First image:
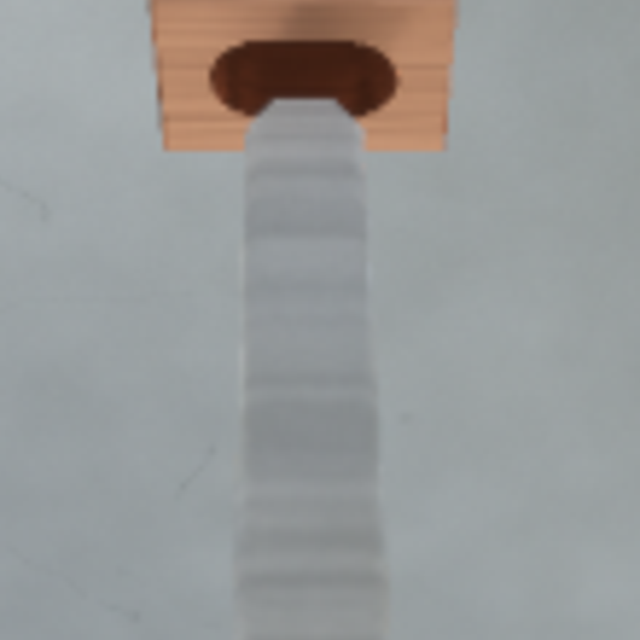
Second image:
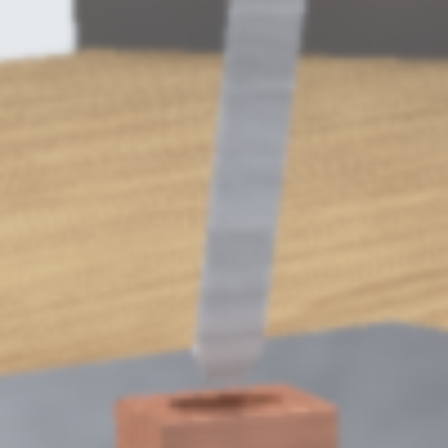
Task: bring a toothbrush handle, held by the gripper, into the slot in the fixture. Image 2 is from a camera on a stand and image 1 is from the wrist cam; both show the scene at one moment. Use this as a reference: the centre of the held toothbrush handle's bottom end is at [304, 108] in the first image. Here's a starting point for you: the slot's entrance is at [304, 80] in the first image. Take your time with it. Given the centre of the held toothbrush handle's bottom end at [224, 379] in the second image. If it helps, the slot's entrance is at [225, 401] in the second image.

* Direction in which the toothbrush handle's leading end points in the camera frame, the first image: [-0.04, -0.69, 0.72]
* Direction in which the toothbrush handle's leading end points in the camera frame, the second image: [-0.08, 0.83, 0.54]

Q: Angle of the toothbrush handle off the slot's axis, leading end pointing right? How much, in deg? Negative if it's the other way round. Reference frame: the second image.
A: -6.6

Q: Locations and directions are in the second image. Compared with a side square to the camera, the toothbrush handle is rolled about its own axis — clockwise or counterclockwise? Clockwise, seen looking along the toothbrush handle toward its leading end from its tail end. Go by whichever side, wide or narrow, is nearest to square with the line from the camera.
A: Counterclockwise
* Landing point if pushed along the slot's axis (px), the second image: [225, 401]
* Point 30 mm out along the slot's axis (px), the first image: [306, 407]
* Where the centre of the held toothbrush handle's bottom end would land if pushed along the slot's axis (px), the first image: [304, 80]

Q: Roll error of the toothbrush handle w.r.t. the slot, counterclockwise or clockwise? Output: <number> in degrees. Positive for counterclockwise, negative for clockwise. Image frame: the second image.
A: 0.0

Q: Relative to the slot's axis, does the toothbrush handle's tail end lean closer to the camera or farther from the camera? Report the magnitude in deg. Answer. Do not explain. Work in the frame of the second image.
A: 19.0 degrees closer

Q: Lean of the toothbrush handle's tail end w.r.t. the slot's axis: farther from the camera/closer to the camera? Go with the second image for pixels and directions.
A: Closer
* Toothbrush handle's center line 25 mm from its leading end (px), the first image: [307, 288]
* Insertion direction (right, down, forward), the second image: [0.03, 0.97, 0.24]
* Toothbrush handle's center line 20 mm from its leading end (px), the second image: [241, 230]

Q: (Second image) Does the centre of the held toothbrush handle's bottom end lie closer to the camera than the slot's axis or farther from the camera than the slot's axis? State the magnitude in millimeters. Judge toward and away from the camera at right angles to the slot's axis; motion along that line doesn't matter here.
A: 0.0 mm

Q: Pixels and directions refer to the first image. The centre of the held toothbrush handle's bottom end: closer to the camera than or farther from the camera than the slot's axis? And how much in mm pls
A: 0.0 mm
